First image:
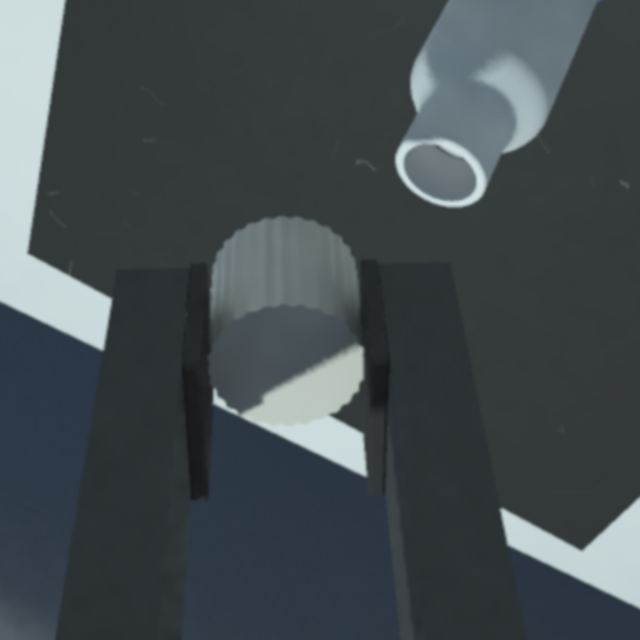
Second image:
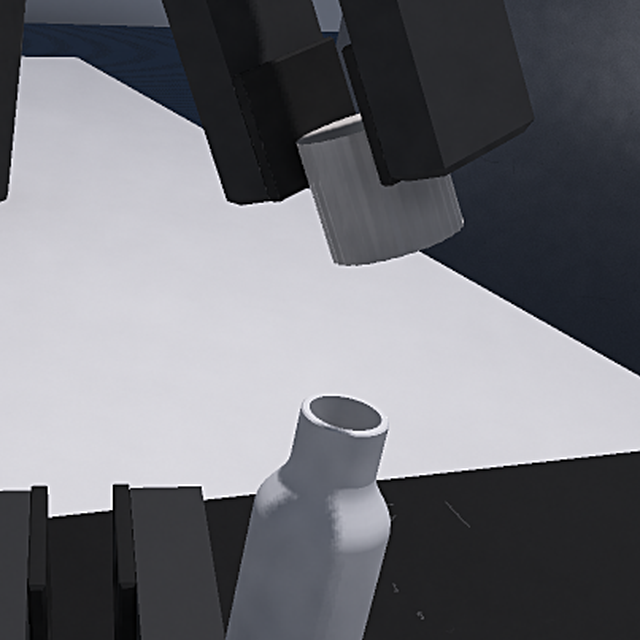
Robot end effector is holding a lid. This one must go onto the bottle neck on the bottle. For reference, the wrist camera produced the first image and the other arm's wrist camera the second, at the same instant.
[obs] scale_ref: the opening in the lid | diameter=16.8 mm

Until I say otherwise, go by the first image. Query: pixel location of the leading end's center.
(284, 275)

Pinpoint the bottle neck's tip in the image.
(439, 173)

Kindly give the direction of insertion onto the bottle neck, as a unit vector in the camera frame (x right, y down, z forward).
[0.39, -0.63, 0.67]

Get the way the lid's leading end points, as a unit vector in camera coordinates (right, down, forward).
[-0.04, -0.49, 0.87]

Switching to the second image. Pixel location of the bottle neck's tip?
(345, 412)

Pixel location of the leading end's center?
(397, 241)

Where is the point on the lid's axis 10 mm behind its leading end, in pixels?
(379, 182)

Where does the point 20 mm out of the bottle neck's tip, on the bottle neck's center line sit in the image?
(368, 313)

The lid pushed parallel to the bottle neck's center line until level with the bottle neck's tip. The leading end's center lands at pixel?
(346, 455)

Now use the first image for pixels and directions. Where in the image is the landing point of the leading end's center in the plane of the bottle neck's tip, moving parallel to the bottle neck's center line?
(381, 105)

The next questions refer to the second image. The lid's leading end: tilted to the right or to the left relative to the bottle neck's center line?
right

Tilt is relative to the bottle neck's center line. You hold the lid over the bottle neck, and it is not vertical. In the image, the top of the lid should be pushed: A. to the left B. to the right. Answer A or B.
B

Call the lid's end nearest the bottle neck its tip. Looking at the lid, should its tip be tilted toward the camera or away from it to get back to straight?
away

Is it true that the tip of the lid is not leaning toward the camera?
No

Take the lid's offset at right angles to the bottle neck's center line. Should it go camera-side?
No.
